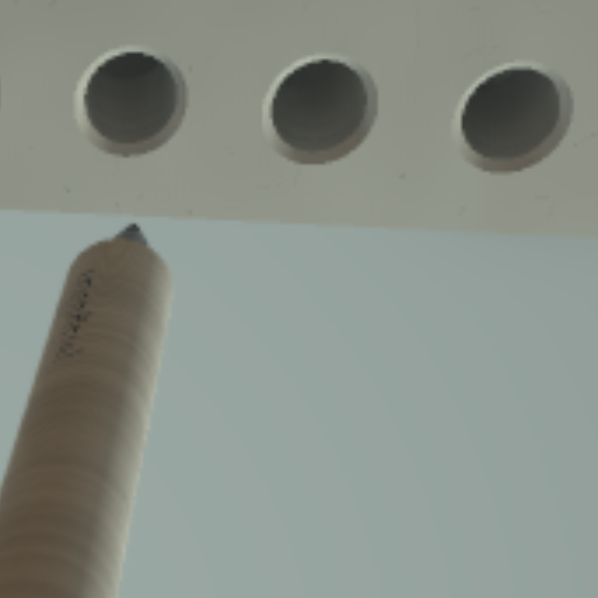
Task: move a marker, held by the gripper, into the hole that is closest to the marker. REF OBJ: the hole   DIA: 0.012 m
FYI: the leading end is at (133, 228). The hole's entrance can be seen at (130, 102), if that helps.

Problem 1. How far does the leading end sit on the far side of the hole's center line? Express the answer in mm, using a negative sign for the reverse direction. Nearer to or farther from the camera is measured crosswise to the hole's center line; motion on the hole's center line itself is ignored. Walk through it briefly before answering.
Leading end at (133, 228), hole at (130, 102)
Gap along the axis ≈ 35.9 mm
Pushed straight in, it lands at (129, 110)
Its miss has a component of 7.5 px away from the camera
Scale that way ≈ 7.56 px/mm
Offset = 7.5 / 7.56 = 1.0 mm
Answer: 1.0

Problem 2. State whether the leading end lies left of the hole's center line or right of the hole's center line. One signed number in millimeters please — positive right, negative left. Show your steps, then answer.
Leading end at (133, 228), hole at (130, 102)
Gap along the axis ≈ 35.9 mm
Pushed straight in, it lands at (129, 110)
Its miss has a component of 1.8 px left
Scale that way ≈ 7.81 px/mm
Offset = 1.8 / 7.81 = 0.2 mm
Answer: -0.2

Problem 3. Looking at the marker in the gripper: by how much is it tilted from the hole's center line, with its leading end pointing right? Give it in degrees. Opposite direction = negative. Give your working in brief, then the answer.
Leading end at (133, 228)
50 mm back along its center line: (82, 435)
If it were straight, that would be at (142, 462)
The difference has a component of 59.3 px left
At about 11.05 px/mm, that's 59.3 / 11.05 = 5.4 mm
Its back end leans asin(5.4 / 50) = 6° that way, so its leading end points right
Answer: 6

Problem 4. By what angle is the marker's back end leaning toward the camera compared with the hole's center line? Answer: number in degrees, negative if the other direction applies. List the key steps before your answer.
Leading end at (133, 228)
50 mm back along its center line: (82, 435)
If it were straight, that would be at (142, 462)
The difference has a component of 28.8 px toward the camera
At about 9.36 px/mm, that's 28.8 / 9.36 = 3.1 mm
Its back end leans asin(3.1 / 50) = 4° that way, so its leading end points away from the camera
Answer: 4

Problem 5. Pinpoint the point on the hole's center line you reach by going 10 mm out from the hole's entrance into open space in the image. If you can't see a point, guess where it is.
(131, 132)

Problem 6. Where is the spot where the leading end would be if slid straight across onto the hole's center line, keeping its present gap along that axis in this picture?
(135, 220)
